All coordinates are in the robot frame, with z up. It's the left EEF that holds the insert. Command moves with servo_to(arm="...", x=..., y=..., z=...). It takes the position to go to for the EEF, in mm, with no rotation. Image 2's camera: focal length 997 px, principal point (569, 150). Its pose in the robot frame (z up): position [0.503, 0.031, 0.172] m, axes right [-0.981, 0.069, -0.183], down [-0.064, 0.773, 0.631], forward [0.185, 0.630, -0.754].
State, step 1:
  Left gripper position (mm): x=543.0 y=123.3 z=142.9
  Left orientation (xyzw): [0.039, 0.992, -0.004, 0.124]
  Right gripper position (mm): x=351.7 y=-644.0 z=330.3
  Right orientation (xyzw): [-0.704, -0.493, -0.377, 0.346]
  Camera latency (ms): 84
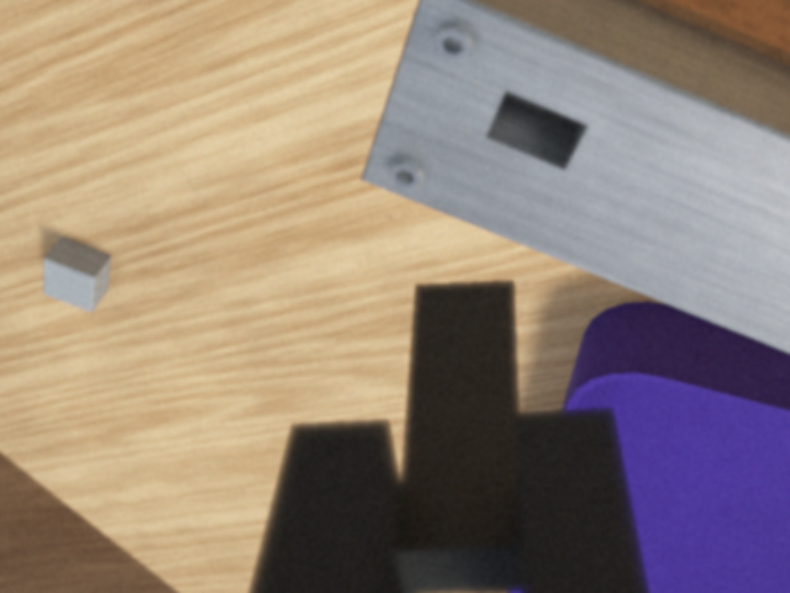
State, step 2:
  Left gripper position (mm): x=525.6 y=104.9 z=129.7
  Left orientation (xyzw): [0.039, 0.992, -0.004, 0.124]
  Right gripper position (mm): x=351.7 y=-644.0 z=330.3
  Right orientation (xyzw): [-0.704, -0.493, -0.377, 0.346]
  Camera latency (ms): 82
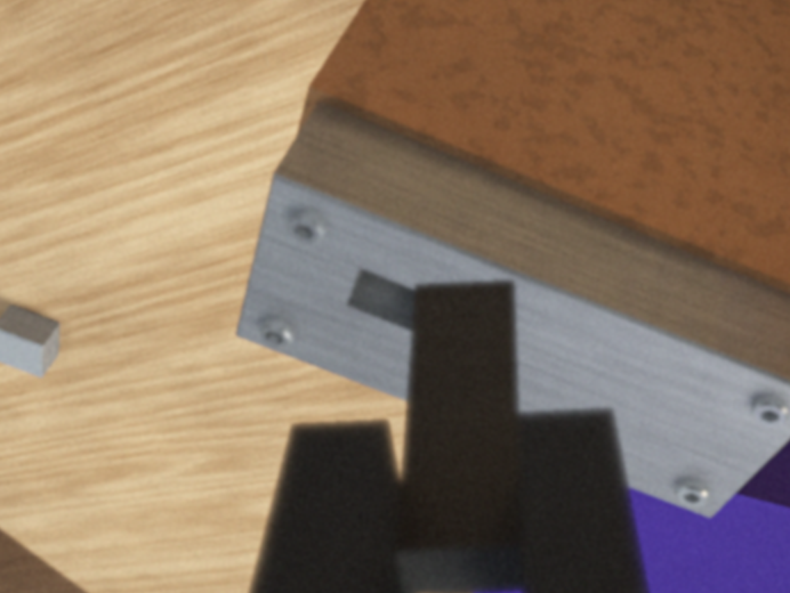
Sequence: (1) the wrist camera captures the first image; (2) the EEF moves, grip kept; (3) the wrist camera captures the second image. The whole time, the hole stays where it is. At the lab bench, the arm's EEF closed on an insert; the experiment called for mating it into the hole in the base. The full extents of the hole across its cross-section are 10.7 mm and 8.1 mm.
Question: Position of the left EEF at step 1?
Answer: x=543.0 y=123.3 z=142.9
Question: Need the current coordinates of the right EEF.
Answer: x=351.7 y=-644.0 z=330.3
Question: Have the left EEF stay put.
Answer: servo_to(arm="left", x=525.6, y=104.9, z=129.7)
